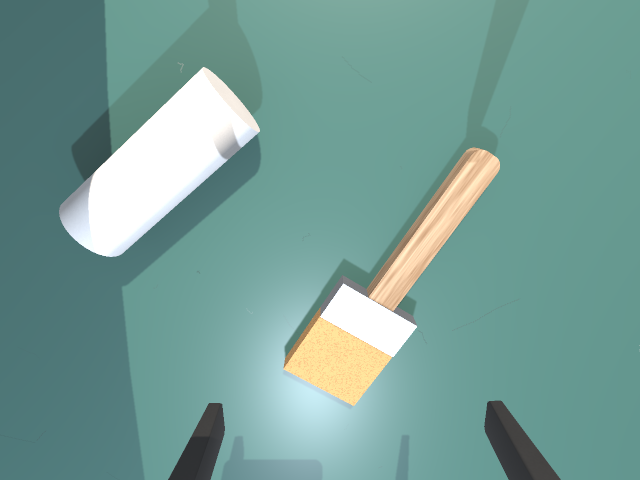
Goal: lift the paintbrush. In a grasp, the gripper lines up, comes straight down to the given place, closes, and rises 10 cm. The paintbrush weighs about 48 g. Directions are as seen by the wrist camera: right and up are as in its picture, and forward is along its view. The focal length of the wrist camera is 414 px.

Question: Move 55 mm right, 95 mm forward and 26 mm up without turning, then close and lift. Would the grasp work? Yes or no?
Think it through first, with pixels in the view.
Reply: Open fingertips: [348, 308] and [513, 306]
Their height above the table: 7 mm
Way in: a finger hits the paintbrush at [342, 304].
Answer: No
